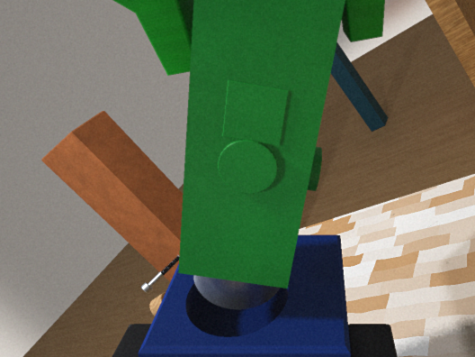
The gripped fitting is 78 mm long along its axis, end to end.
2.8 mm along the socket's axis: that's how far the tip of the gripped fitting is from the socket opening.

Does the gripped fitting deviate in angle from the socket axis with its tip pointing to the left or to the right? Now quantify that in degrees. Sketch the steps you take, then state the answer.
Tip at [238, 277]
50 mm back along its center line: [261, 109]
If it were straight, that would be at [220, 107]
The difference has a component of 40.5 px to the right
At about 4.45 px/mm, that's 40.5 / 4.45 = 9.1 mm
Its rear end leans asin(9.1 / 50) = 10° that way, so its tip points to the left
=> left, 10 deg
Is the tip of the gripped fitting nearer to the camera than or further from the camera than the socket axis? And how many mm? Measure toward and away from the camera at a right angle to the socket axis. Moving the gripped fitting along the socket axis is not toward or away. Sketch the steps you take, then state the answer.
Tip at [238, 277], socket at [238, 294]
Gap along the axis ≈ 2.8 mm
Pushed straight in, it lands at [239, 284]
Its miss has a component of 9.0 px further from the camera
Scale that way ≈ 2.61 px/mm
Offset = 9.0 / 2.61 = 3.4 mm
=> further, 3.4 mm
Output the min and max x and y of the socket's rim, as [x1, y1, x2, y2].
[185, 260, 288, 336]
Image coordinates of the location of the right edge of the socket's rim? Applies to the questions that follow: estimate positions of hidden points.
[287, 284]
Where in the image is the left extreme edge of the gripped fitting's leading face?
[195, 278]
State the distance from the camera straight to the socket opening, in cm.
11.9 cm
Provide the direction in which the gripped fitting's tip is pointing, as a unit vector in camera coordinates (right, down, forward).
[-0.18, 0.90, 0.40]
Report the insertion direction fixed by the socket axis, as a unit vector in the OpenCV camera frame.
[0.00, 0.90, 0.43]
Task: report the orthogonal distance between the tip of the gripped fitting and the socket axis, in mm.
3.5 mm
